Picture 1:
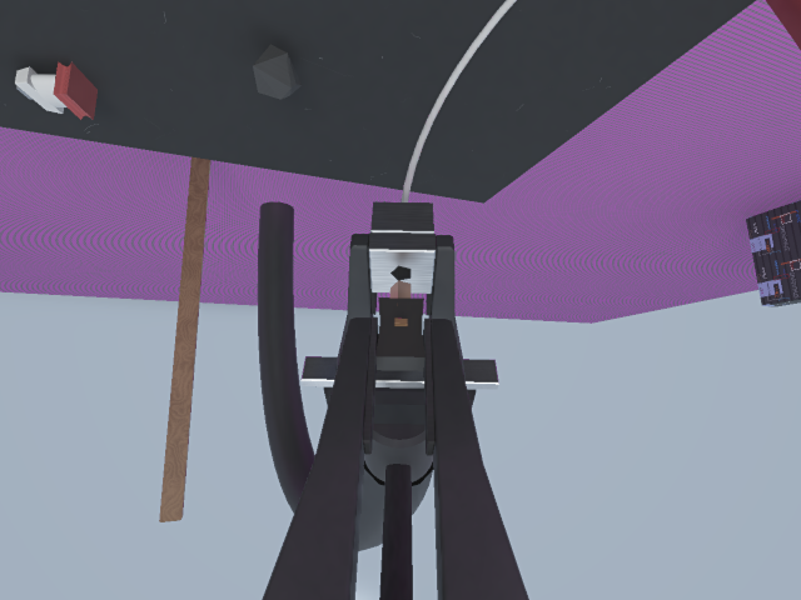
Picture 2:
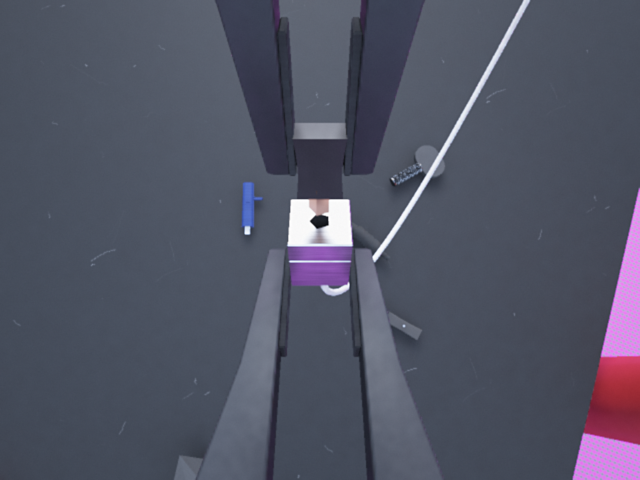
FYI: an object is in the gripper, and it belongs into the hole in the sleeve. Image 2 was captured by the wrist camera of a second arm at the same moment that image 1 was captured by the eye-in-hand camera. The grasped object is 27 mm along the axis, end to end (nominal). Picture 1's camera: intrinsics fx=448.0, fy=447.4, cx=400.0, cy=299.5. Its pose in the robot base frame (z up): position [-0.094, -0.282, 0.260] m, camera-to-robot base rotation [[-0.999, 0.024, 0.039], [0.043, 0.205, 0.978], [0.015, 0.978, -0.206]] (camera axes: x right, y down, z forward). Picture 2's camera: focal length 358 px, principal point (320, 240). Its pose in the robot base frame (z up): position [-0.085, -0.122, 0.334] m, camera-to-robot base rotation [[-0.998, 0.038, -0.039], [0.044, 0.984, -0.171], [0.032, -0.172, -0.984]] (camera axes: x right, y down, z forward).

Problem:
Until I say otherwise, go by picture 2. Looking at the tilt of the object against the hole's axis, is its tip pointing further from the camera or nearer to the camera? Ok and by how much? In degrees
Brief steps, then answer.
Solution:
Tip at (319, 208)
20 mm back along its center line: (319, 154)
If it were straight, that would be at (319, 154)
The difference has a component of 0.0 px nearer to the camera
At about 2.44 px/mm, that's 0.0 / 2.44 = 0.0 mm
Its back end leans asin(0.0 / 20) = 0° that way
So: 0 degrees
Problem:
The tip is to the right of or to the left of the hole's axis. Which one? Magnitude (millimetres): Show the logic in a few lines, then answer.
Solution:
Tip at (319, 208), hole at (319, 220)
Gap along the axis ≈ 5.9 mm
Pushed straight in, it lands at (319, 220)
Its miss has a component of 0.0 px to the left
Scale that way ≈ 3.16 px/mm
Offset = 0.0 / 3.16 = 0.0 mm
So: 0.0 mm
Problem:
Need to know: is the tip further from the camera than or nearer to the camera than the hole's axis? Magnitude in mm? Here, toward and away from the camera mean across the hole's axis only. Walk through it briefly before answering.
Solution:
Picture 2: tip at (319, 208), hole at (319, 220)
Picture 1: tip at (401, 287), hole at (401, 273)
Let g be the gap along the axis, d the offset away from picture 2's camera, and s the offset to the right in picture 2
s ≈ 0.0 mm
In picture 2 it looks 3.9 mm out along the axis: 0.66 g + 0.75 d = 3.9
In picture 1 it looks 4.3 mm out along the axis: 0.72 g - 0.69 d = 4.3
Solving: g = 5.9 mm, d = 0.0 mm
So: 0.0 mm
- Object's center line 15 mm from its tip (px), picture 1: (400, 326)
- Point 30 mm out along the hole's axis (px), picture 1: (400, 353)
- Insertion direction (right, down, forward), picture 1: [0.01, -0.76, 0.65]
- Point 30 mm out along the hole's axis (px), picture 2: (320, 141)
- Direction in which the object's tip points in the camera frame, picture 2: [0.00, 0.62, 0.78]
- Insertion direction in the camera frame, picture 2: [0.00, 0.62, 0.78]
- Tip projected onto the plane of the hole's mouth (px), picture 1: (401, 273)
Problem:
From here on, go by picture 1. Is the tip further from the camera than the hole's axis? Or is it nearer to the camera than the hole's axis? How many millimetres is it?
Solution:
0.0 mm
